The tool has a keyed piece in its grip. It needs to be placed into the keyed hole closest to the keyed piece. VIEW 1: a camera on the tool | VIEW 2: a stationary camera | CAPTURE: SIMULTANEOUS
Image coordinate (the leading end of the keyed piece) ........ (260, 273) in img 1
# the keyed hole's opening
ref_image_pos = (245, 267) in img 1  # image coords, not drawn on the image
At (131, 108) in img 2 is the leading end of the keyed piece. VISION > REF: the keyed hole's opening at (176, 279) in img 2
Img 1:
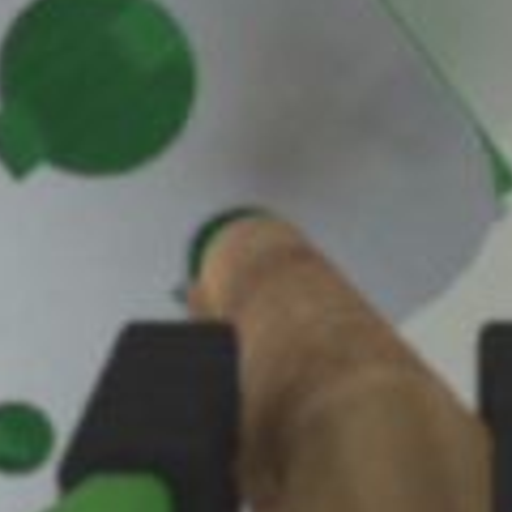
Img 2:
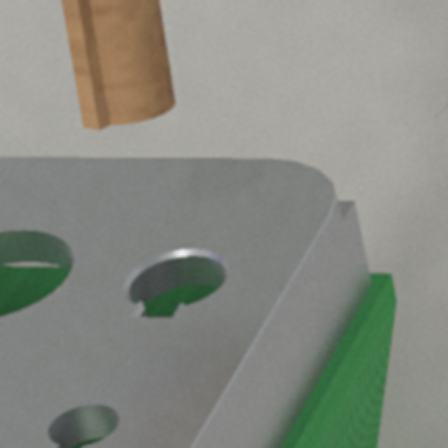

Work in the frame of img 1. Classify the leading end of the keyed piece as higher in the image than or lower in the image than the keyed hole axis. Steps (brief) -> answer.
Tip at (260, 273), keyed hole at (245, 267)
Gap along the axis ≈ 30.3 mm
Pushed straight in, it lands at (265, 217)
Its miss has a component of 49.4 px toward the top of the picture
Scale that way ≈ 6.45 px/mm
Offset = 49.4 / 6.45 = 7.7 mm
So: Higher
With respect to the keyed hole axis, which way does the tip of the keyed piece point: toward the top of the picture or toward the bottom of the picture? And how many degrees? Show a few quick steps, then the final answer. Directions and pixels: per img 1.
Tip at (260, 273)
50 mm back along its center line: (315, 363)
If it were straight, that would be at (246, 420)
The difference has a component of 53.3 px toward the top of the picture
At about 10.05 px/mm, that's 53.3 / 10.05 = 5.3 mm
Its tail end leans asin(5.3 / 50) = 6° that way, so its tip points toward the bottom of the picture
So: 6 deg down
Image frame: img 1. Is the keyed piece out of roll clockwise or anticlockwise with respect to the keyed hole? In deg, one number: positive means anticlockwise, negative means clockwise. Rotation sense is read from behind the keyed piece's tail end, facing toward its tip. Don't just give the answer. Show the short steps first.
Across its tip, its midline runs from (194, 295) to (325, 252)
Matched to the keyed hole, that would run from (205, 317) to (314, 230)
So it's rolled about 21° clockwise
So: -21
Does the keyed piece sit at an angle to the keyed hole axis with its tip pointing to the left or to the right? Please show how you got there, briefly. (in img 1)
Tip at (260, 273)
50 mm back along its center line: (315, 363)
If it were straight, that would be at (246, 420)
The difference has a component of 69.5 px to the right
At about 10.52 px/mm, that's 69.5 / 10.52 = 6.6 mm
Its tail end leans asin(6.6 / 50) = 8° that way, so its tip points to the left
So: Left
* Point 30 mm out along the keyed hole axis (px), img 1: (236, 330)
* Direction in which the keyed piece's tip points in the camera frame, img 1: [-0.17, -0.04, 0.98]
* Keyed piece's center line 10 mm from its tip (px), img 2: (122, 53)
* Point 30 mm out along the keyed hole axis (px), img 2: (139, 131)
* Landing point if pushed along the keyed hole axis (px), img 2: (168, 256)
